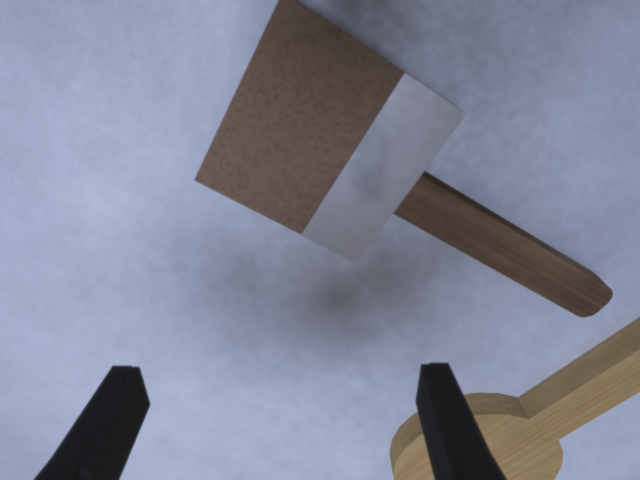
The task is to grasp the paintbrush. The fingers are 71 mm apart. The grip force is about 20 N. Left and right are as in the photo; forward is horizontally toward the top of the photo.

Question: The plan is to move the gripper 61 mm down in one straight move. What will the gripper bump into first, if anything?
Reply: Nothing
